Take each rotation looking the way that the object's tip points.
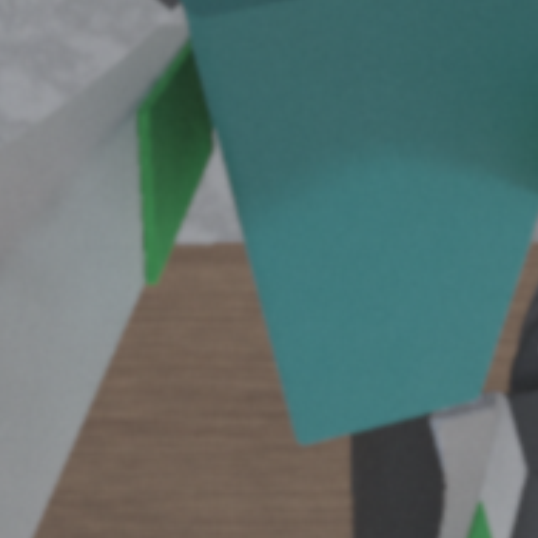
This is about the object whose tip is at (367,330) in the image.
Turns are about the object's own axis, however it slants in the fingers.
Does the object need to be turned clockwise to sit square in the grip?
yes
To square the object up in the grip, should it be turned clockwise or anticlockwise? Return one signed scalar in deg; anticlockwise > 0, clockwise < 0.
-14
